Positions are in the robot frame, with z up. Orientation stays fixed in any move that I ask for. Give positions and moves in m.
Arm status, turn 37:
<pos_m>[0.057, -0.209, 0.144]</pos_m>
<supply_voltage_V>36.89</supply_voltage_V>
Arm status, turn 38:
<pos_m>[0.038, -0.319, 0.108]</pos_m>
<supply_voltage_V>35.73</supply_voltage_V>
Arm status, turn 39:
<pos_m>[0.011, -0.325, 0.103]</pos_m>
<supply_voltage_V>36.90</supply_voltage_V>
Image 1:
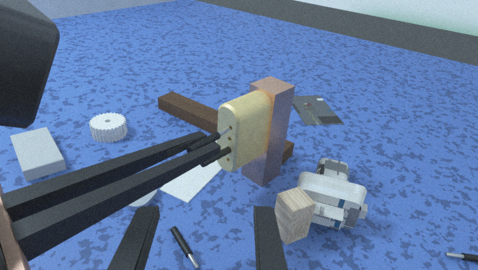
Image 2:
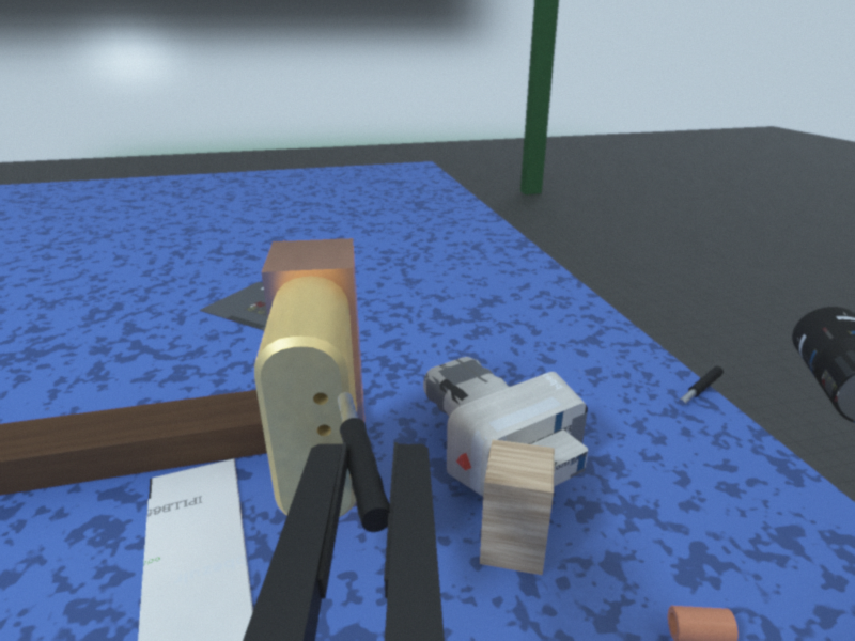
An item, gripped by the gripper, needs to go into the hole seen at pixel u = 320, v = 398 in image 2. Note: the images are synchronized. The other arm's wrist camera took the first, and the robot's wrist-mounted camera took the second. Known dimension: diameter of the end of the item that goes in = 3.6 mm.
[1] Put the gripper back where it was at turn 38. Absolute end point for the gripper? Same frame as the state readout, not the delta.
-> [0.038, -0.319, 0.108]

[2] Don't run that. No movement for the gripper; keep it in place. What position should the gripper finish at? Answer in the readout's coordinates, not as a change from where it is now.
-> [0.011, -0.325, 0.103]

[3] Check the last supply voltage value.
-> 36.90 V
